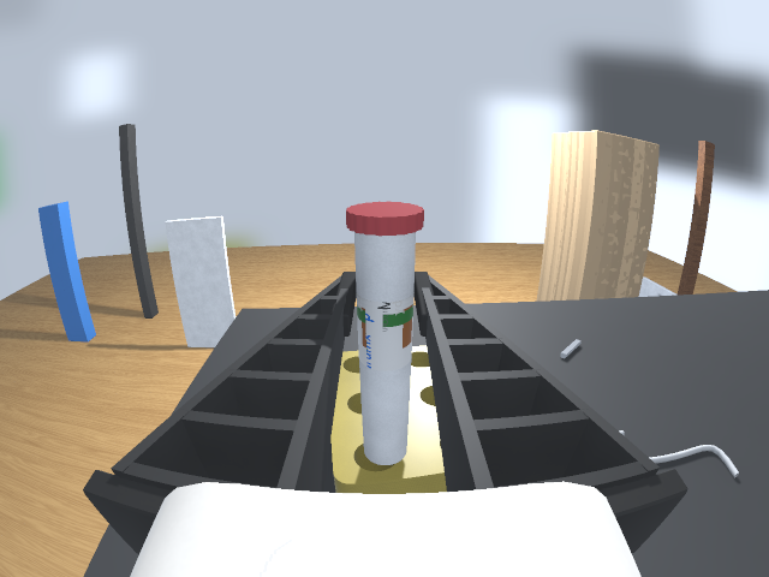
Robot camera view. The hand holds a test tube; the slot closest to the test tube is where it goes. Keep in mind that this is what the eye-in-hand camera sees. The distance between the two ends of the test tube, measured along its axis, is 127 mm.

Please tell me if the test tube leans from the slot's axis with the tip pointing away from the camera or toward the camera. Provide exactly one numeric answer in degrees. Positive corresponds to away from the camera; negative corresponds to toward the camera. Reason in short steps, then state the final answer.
Tip at [385, 450]
50 mm back along its center line: [385, 378]
If it were straight, that would be at [385, 374]
The difference has a component of 4.1 px toward the camera
At about 1.2 px/mm, that's 4.1 / 1.2 = 3.4 mm
Its back end leans asin(3.4 / 50) = 4° that way, so its tip points away from the camera
=> +4

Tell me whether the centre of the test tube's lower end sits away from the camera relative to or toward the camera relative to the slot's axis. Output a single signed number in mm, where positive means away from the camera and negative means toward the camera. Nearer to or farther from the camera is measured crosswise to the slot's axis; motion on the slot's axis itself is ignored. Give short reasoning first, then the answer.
Tip at [385, 450], slot at [376, 455]
Gap along the axis ≈ 3.9 mm
Pushed straight in, it lands at [385, 455]
Its miss has a component of 0.2 px away from the camera
Scale that way ≈ 1.28 px/mm
Offset = 0.2 / 1.28 = 0.2 mm
=> +0.2

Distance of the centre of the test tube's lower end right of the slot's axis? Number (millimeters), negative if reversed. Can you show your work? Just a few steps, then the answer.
Tip at [385, 450], slot at [376, 455]
Gap along the axis ≈ 3.9 mm
Pushed straight in, it lands at [385, 455]
Its miss has a component of 9.4 px right
Scale that way ≈ 1.84 px/mm
Offset = 9.4 / 1.84 = 5.1 mm
=> +5.1

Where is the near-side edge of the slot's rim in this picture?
[375, 471]

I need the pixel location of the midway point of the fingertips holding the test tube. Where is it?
[385, 280]

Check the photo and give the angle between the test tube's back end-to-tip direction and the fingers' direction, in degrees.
90°

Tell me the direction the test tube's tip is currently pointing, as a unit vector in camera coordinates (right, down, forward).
[0.00, 0.91, 0.41]

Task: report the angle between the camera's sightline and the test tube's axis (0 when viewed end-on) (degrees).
41°
